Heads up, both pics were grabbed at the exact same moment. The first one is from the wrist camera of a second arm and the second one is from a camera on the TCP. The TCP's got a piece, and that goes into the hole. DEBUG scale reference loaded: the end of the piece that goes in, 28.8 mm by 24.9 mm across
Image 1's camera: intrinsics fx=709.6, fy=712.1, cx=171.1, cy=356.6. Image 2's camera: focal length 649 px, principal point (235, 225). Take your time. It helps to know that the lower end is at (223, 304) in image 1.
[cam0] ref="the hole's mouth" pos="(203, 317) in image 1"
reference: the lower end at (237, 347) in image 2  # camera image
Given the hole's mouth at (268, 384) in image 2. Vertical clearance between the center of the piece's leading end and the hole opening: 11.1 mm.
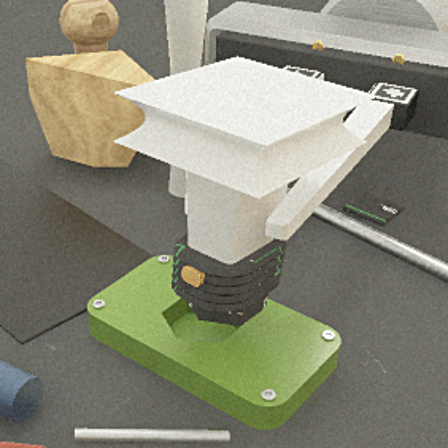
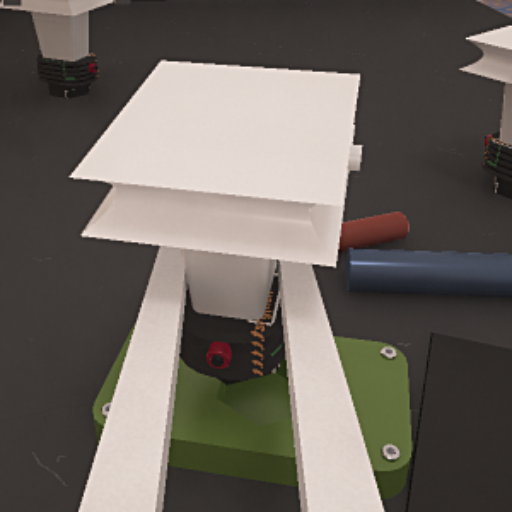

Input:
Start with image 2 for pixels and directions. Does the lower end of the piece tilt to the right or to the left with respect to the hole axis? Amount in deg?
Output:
Right, 1 degree
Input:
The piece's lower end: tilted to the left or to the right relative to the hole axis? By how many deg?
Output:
Right, 1 degree
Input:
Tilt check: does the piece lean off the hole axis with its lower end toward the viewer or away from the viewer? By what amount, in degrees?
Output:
Away, 5 degrees
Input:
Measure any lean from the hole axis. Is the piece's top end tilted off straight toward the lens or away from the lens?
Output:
Toward the lens, 5 degrees.
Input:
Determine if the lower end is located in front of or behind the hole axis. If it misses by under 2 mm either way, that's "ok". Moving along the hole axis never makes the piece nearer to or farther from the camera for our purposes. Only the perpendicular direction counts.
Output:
Behind
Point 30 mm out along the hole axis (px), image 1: (206, 246)
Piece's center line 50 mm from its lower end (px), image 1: (240, 164)
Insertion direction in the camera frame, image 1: [0.00, 0.75, 0.67]
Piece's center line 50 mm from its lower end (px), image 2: (235, 198)
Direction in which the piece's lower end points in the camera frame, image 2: [0.01, 0.81, 0.59]
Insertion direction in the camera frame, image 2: [0.00, 0.86, 0.51]
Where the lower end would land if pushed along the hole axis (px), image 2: (237, 377)
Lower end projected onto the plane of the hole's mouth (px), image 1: (222, 329)
